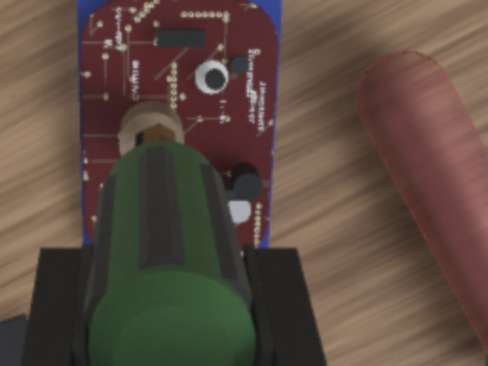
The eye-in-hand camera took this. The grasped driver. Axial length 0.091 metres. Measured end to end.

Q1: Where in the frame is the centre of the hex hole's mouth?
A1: (151, 144)
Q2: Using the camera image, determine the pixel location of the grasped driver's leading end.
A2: (158, 139)
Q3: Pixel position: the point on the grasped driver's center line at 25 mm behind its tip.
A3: (161, 177)
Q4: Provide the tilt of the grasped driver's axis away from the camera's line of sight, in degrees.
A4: 17
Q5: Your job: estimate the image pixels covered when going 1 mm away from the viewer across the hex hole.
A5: 4.4
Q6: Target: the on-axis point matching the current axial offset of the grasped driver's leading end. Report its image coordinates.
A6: (152, 150)
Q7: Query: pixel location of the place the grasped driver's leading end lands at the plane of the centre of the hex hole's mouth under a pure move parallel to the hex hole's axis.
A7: (158, 133)
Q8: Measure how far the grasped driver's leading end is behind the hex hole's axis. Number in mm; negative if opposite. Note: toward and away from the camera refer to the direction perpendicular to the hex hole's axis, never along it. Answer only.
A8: -2
